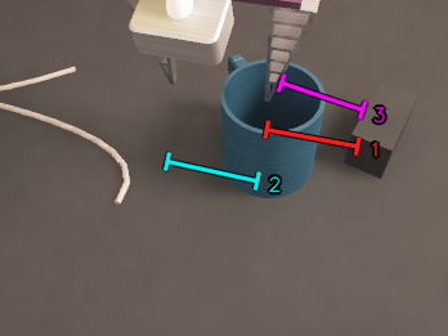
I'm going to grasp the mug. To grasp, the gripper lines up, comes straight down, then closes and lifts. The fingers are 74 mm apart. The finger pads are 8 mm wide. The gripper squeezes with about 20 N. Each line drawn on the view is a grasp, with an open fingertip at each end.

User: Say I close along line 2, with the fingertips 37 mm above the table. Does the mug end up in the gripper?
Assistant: No.
